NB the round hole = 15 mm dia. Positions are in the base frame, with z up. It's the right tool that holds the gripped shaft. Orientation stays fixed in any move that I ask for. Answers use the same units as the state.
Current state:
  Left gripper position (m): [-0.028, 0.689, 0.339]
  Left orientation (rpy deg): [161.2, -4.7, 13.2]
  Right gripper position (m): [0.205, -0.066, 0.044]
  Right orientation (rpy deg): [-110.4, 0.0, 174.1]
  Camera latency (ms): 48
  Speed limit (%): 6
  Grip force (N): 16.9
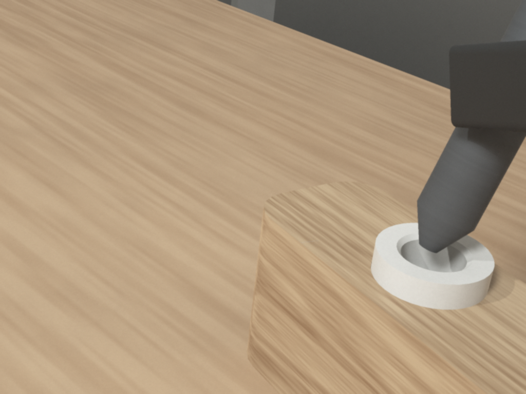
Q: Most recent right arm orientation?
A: [-110.4, 0.0, 174.1]
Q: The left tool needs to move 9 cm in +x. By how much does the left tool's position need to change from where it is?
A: [0.090, 0.000, 0.000]
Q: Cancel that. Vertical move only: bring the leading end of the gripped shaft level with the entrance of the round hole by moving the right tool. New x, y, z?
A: [0.205, -0.066, 0.042]
